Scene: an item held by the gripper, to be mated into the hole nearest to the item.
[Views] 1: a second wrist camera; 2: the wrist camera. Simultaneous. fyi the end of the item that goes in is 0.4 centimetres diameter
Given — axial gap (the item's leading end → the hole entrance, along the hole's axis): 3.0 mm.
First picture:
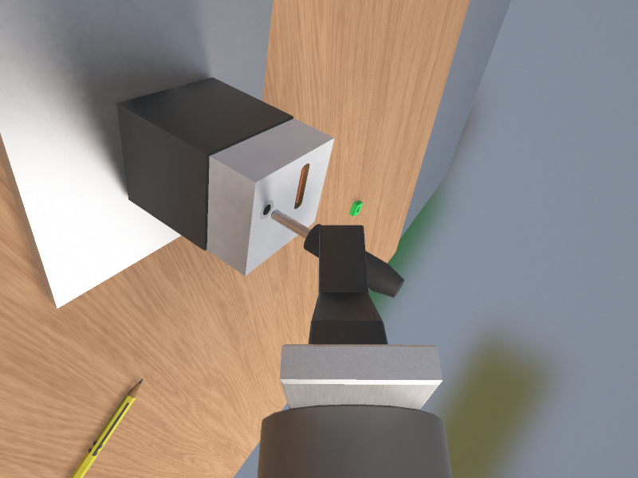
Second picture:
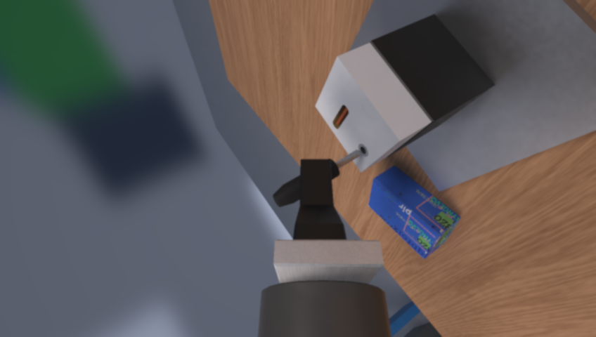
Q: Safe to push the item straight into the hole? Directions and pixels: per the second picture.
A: Yes. It's lined up and straight, so push it straight in.
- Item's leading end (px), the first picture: (273, 213)
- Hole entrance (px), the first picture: (266, 209)
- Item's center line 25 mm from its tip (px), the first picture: (328, 246)
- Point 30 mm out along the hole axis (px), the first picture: (333, 248)
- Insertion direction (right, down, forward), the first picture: [-0.81, -0.48, 0.32]
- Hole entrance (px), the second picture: (363, 150)
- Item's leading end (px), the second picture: (358, 152)
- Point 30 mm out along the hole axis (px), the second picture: (319, 175)
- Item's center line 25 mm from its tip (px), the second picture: (322, 173)
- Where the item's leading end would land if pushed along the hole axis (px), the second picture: (363, 150)
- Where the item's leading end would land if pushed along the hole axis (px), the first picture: (267, 209)
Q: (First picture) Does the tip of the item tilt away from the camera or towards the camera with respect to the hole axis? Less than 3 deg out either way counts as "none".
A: none
